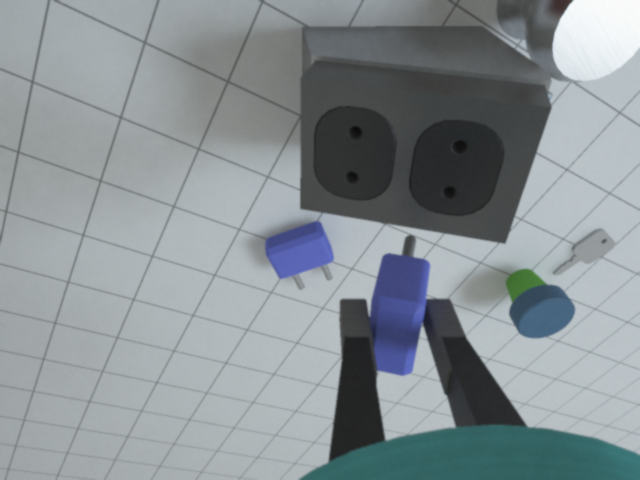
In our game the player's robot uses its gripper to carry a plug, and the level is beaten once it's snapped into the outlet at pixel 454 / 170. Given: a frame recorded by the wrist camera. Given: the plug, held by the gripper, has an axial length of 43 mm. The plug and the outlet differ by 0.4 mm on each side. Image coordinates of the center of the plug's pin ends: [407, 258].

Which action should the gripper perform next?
Swing the plug's tail end 2° towards the camera, pivoting on its leading end. Move the plug 13 mm right and 30 mm towards the camera. Then push it straight in.
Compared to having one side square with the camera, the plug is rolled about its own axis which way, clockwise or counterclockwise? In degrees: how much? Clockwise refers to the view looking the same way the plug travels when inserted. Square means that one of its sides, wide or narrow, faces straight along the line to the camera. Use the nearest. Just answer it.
counterclockwise, 2°
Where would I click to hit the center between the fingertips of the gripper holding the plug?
[394, 310]
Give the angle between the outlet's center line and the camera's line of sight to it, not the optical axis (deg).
28°
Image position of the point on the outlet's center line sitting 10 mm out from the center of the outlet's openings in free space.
[453, 184]
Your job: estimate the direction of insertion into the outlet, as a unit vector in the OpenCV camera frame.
[0.25, -0.59, 0.77]
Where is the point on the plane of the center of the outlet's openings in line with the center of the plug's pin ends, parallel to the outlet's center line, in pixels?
[412, 232]
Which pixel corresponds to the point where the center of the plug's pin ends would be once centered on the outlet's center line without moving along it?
[452, 195]
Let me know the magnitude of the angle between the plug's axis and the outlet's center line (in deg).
2°
